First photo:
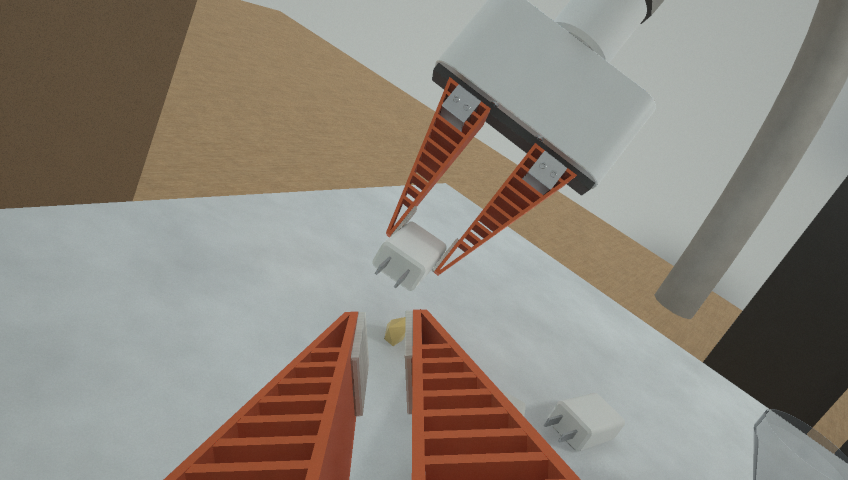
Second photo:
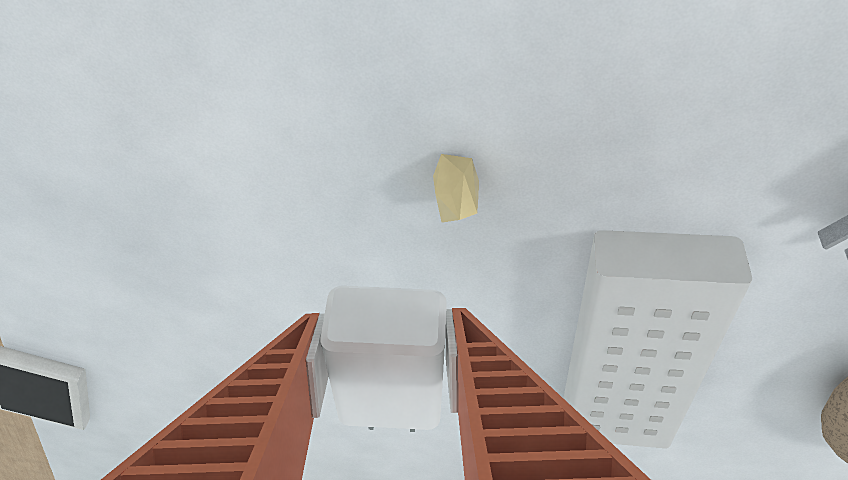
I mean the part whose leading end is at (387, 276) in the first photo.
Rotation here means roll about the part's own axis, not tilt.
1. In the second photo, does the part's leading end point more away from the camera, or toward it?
away
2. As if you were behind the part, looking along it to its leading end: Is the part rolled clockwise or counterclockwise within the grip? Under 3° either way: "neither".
clockwise
